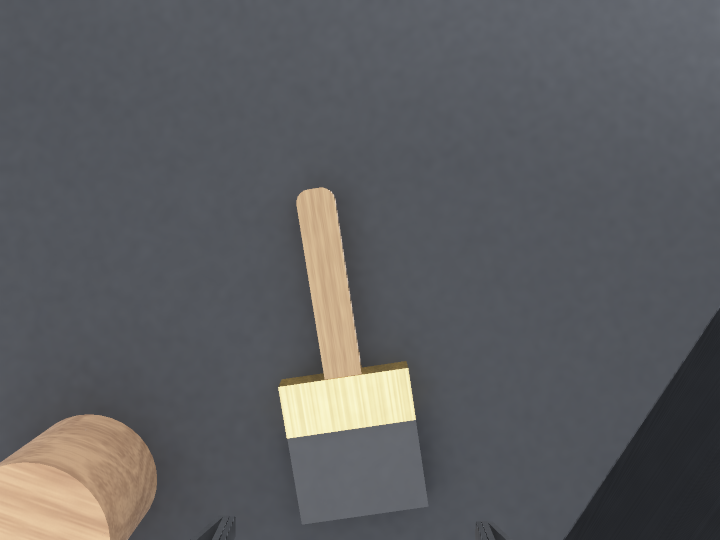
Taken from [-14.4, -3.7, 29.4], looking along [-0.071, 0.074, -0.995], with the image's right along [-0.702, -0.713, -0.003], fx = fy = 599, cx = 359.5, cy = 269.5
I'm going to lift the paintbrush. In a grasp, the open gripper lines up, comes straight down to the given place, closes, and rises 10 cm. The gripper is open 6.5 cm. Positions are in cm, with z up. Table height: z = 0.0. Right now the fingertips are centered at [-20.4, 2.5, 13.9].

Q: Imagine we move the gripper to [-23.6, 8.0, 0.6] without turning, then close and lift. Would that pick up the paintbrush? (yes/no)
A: no

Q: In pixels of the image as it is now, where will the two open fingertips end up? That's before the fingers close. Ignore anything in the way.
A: [260, 502] and [390, 505]

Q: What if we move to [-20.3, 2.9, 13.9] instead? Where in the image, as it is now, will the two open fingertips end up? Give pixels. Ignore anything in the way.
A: [222, 533] and [462, 538]
